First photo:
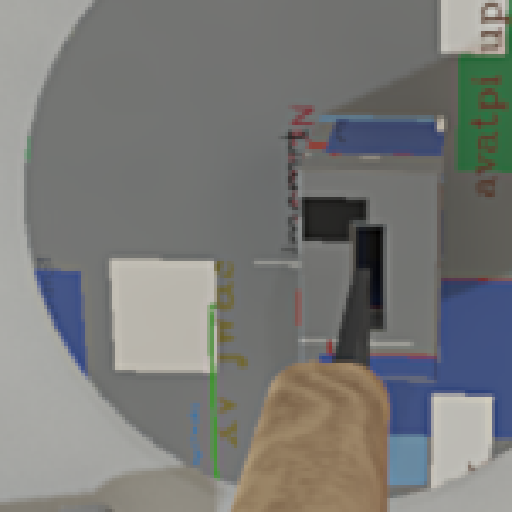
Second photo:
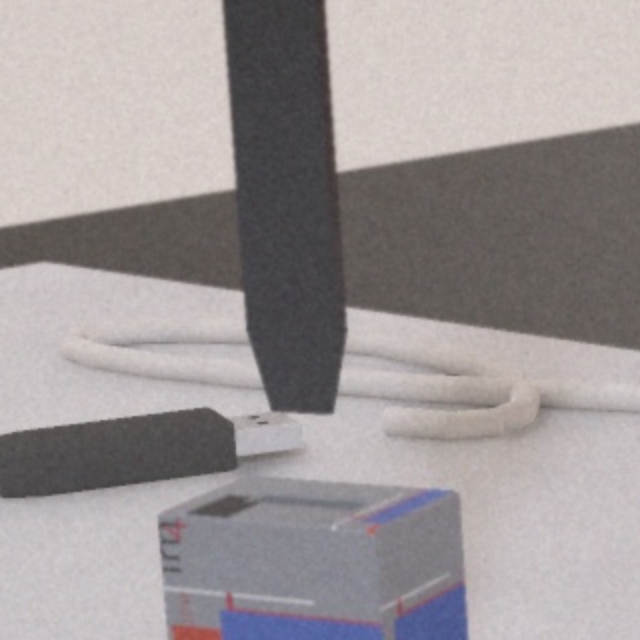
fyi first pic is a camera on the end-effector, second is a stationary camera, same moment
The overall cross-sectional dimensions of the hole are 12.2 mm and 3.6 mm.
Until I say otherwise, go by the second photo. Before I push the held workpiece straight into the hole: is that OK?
Yes. It's lined up and straight, so guide it straight in.
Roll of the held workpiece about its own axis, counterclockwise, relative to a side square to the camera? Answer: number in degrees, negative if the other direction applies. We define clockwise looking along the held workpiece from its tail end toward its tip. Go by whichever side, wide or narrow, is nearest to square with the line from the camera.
-32.8
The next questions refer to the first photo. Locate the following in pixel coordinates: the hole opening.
(369, 278)
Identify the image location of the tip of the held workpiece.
(365, 298)
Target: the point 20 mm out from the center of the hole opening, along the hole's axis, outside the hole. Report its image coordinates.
(359, 327)
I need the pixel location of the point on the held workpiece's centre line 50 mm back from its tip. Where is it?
(334, 461)
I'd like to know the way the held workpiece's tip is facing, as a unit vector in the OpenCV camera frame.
[0.01, -0.39, 0.92]
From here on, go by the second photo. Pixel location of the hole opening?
(308, 500)
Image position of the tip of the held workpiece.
(302, 412)
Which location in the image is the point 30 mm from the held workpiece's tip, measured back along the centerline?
(280, 102)
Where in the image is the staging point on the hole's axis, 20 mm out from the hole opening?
(294, 298)
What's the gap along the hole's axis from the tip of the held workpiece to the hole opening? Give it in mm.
8.8 mm
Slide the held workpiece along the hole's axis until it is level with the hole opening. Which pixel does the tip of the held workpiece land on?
(308, 500)
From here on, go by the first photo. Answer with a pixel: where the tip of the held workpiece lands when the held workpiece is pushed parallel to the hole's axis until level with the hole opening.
(369, 278)
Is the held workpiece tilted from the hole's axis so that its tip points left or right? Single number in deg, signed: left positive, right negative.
0.0
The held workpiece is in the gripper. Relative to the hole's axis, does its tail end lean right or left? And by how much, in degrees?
0.0°
